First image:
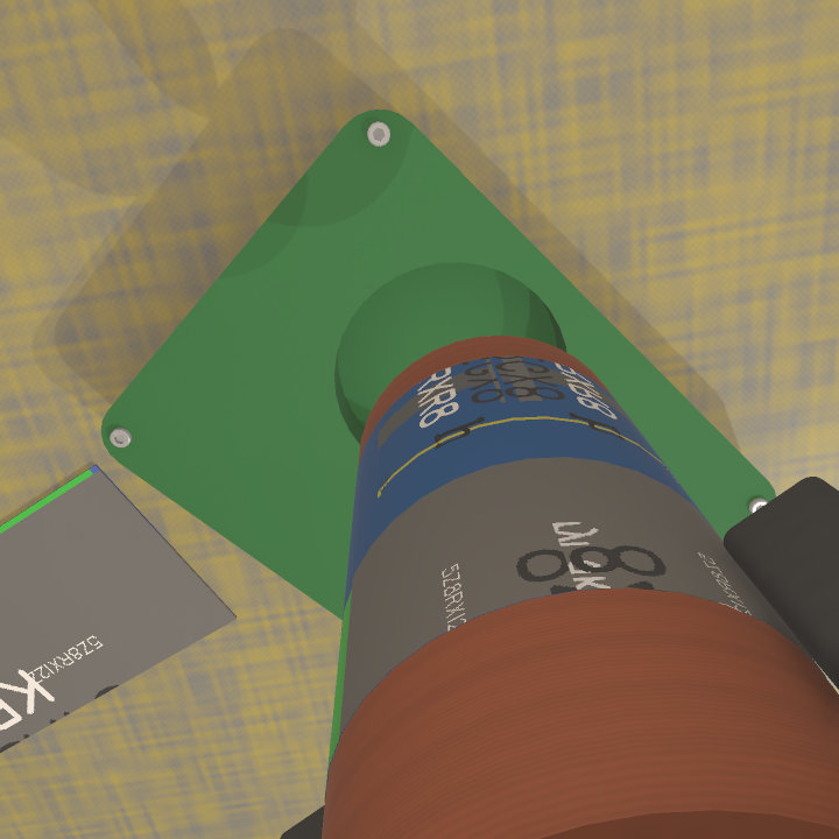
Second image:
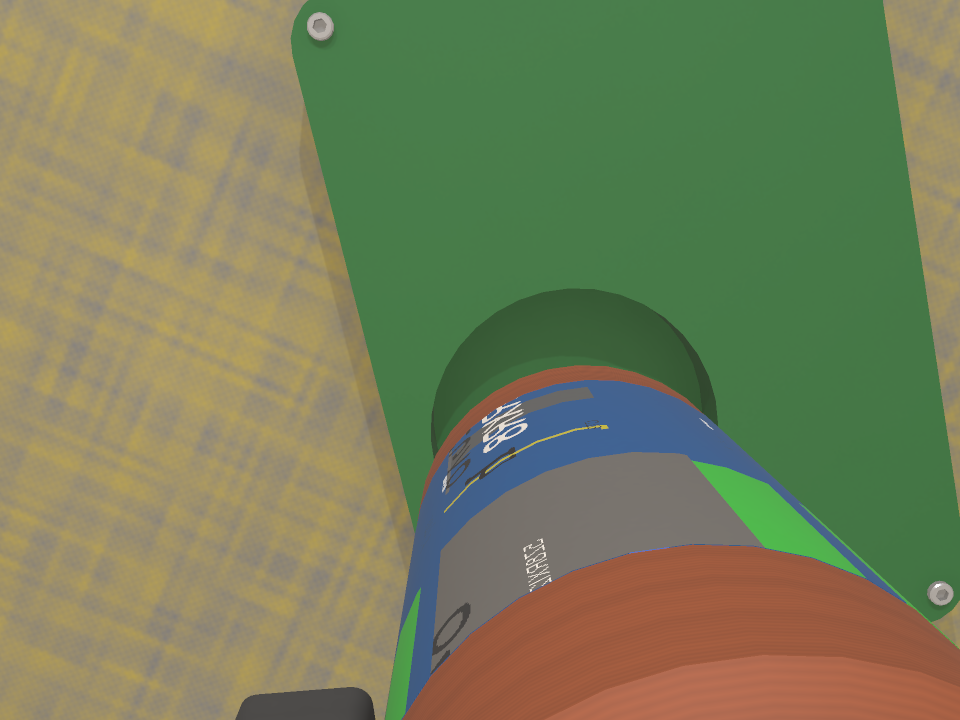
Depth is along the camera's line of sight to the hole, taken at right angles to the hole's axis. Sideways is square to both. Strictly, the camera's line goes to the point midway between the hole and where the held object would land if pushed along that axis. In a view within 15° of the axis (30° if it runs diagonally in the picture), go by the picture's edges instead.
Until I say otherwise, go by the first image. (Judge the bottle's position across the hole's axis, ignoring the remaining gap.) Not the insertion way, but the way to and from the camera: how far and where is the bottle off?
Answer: 1.9 mm too close to the camera

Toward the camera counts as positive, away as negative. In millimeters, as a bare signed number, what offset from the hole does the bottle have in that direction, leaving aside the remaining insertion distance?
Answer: 1.9

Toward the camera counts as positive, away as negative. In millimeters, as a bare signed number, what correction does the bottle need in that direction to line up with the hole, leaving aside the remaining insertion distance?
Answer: -1.9

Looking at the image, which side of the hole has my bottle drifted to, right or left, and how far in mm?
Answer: Right, 3.2 mm
